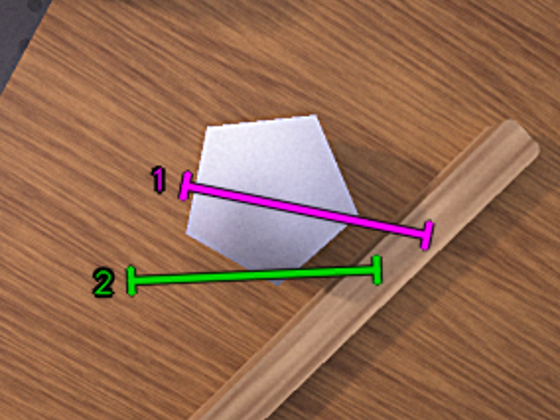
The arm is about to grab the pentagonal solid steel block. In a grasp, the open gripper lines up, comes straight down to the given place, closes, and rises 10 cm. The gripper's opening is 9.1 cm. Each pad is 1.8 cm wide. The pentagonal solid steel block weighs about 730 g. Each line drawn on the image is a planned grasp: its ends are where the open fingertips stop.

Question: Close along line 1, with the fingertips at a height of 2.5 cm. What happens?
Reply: It's held firmly, and lifts cleanly.
